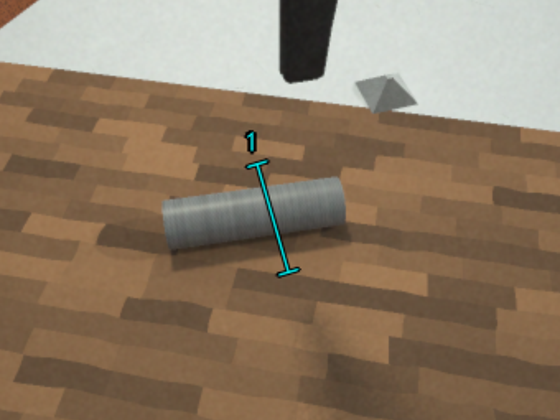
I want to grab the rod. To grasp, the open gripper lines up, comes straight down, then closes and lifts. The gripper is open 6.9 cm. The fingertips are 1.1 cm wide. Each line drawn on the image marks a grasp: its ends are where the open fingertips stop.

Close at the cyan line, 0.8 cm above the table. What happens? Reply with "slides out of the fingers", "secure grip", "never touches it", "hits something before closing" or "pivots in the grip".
secure grip
